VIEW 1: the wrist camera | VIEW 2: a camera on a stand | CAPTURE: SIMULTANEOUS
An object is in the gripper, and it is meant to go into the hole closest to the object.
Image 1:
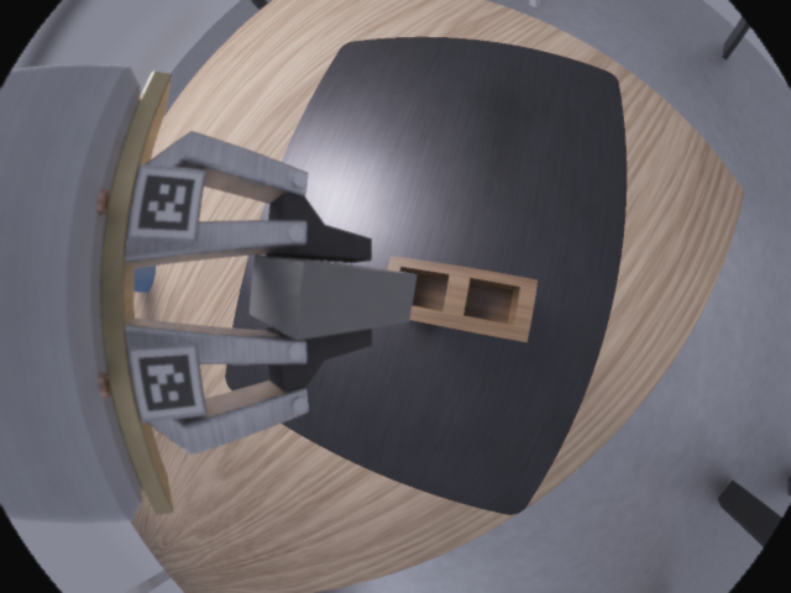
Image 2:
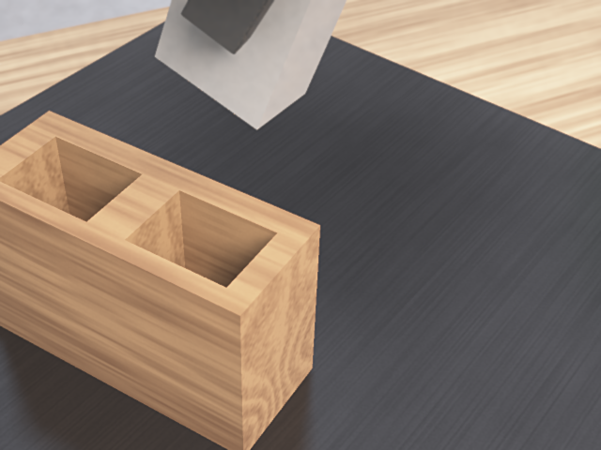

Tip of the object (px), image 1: [386, 292]
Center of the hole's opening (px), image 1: [421, 288]
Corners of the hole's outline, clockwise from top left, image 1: [400, 266], [449, 274], [442, 312], [393, 302]
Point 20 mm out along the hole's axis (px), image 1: [413, 285]
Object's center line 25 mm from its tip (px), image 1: [342, 292]
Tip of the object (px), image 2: [231, 76]
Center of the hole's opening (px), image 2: [201, 236]
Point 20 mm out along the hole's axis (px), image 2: [197, 167]
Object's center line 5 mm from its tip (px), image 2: [238, 57]
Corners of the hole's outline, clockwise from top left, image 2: [124, 240], [179, 190], [277, 232], [226, 287]
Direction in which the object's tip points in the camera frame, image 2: [-0.33, 0.66, 0.68]
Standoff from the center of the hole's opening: 41.8 mm
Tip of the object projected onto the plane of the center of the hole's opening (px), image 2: [235, 230]
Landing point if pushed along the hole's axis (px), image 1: [409, 297]

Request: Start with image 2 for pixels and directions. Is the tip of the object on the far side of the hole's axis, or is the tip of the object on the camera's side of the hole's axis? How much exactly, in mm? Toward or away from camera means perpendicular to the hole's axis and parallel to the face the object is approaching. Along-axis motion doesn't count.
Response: 1.5 mm to the far side

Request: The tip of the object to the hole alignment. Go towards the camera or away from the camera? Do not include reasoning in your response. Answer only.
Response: Towards

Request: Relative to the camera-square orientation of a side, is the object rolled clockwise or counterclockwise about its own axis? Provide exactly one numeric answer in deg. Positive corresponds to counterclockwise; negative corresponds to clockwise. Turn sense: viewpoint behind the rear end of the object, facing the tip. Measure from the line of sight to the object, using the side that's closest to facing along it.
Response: -23

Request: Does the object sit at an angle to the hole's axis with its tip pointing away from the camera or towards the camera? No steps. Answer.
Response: Away

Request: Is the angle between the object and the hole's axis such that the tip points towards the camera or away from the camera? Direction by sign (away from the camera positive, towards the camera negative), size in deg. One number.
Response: 5

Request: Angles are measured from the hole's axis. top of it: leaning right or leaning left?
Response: right

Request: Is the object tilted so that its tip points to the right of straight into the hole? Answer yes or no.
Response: no

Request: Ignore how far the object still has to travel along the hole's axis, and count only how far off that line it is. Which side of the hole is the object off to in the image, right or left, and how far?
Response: Right, 7.7 mm

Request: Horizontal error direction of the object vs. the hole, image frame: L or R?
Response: R

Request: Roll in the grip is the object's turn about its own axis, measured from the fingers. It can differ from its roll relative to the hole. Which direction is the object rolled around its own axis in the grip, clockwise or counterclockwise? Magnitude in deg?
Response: 10 degrees clockwise

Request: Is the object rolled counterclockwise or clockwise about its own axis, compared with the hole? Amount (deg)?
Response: 1 degree clockwise
